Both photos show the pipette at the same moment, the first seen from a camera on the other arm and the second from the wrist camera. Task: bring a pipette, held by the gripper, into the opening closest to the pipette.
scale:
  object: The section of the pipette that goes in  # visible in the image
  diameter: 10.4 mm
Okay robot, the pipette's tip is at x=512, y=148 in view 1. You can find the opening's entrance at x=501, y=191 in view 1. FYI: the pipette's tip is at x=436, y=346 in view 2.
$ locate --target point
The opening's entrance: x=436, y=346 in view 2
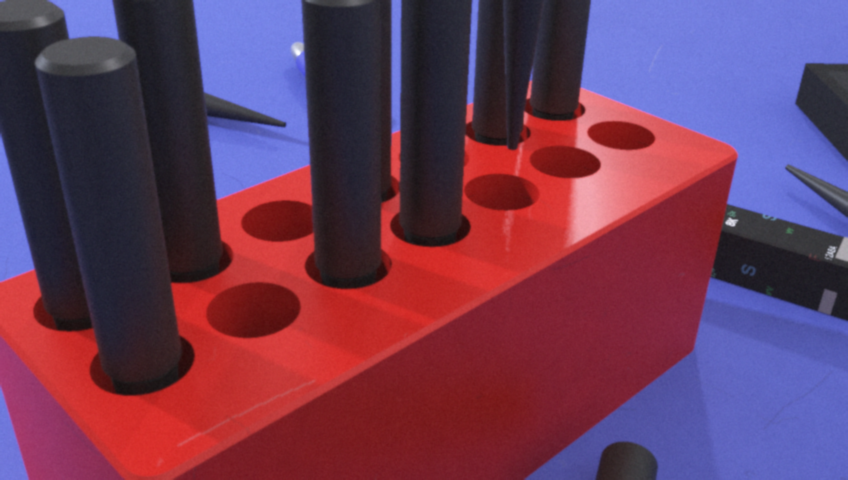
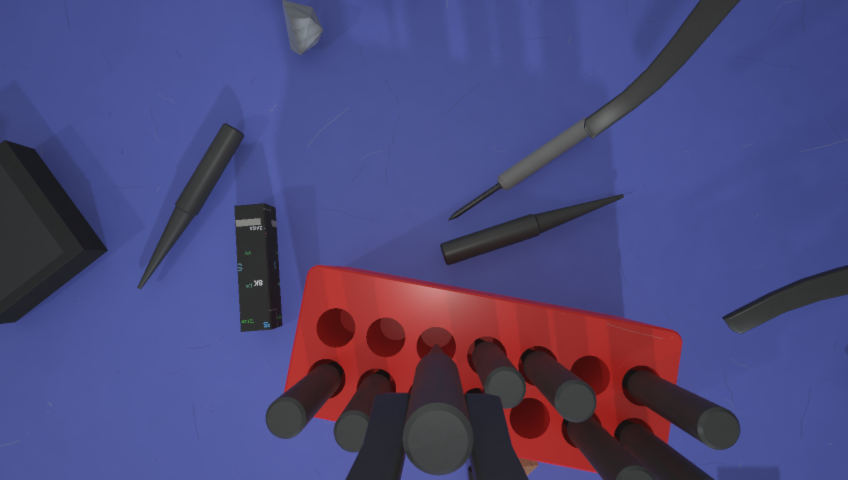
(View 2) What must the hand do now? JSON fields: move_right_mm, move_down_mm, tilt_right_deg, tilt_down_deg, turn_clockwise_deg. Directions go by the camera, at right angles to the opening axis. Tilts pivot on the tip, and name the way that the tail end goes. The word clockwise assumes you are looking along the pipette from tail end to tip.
{"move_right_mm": -0.1, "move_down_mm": 1.7, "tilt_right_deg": 0, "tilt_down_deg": 0, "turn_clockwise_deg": 0}
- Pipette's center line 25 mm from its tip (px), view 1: x=521, y=26
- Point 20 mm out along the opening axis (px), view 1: x=508, y=101
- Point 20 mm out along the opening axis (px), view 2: x=436, y=356
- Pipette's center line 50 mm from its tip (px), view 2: x=436, y=377
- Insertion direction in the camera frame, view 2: [0.03, 0.07, 1.00]
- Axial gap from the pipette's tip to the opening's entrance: 11 mm
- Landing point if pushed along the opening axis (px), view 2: x=436, y=342
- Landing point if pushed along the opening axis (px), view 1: x=508, y=194
